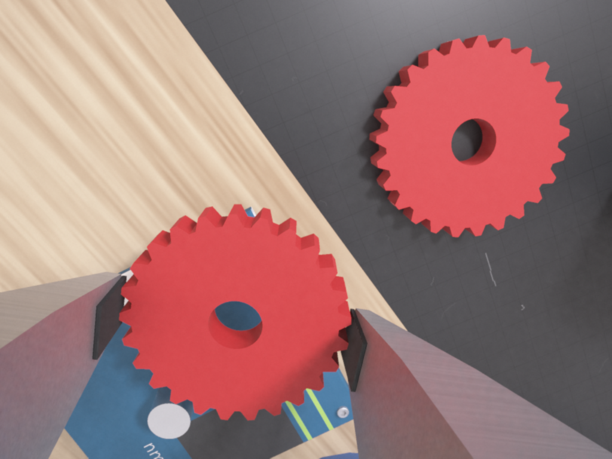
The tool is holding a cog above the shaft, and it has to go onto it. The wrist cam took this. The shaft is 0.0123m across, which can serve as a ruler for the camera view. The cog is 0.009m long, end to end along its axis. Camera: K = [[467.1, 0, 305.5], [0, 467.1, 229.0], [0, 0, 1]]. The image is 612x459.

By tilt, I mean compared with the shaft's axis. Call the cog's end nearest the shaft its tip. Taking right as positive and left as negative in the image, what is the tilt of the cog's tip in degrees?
4°

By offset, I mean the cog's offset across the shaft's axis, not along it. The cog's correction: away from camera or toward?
Away from the camera.

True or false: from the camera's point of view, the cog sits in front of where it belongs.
True

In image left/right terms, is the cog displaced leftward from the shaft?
No

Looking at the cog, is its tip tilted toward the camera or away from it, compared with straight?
toward

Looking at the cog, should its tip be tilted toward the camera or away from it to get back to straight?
away

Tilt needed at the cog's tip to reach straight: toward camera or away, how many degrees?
Away, 3°
